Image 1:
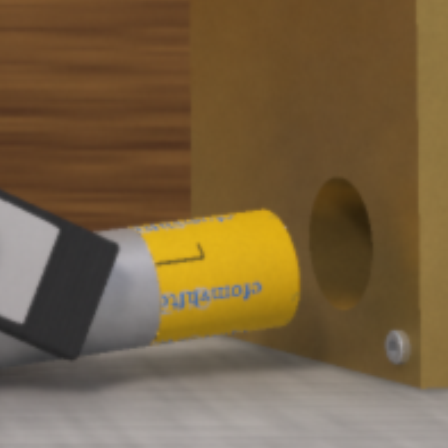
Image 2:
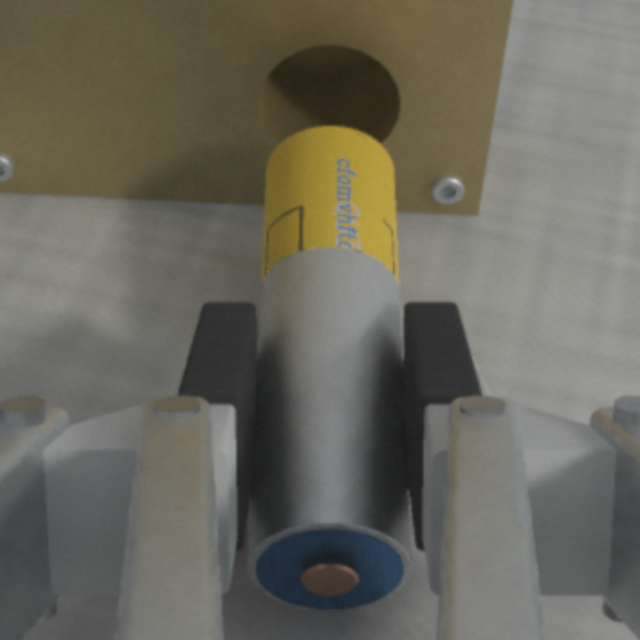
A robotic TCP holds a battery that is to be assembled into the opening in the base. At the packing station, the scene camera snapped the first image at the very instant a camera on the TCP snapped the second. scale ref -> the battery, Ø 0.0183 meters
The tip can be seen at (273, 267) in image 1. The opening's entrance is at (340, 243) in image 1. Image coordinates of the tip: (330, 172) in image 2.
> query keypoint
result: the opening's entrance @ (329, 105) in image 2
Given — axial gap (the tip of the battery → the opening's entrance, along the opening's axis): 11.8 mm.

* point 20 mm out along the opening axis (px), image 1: (224, 246)
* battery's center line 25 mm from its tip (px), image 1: (127, 288)
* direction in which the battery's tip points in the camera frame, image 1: [0.95, -0.08, 0.30]
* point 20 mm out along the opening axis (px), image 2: (329, 188)
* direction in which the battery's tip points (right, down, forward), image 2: [0.00, -0.71, 0.70]
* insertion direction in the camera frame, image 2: [0.00, -0.64, 0.77]
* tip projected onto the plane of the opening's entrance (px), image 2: (330, 125)
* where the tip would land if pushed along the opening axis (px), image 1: (341, 265)
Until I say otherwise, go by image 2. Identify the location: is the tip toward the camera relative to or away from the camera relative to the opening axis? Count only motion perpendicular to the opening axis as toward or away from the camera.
away
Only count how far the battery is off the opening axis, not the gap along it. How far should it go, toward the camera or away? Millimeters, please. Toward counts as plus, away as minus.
+3.5 mm
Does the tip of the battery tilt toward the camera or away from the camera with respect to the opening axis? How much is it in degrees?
toward, 6 deg
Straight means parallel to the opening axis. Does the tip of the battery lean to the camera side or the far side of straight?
It leans to the camera side, by 6°.
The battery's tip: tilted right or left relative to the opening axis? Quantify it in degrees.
0 deg
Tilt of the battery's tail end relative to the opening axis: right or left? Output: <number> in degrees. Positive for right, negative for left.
0
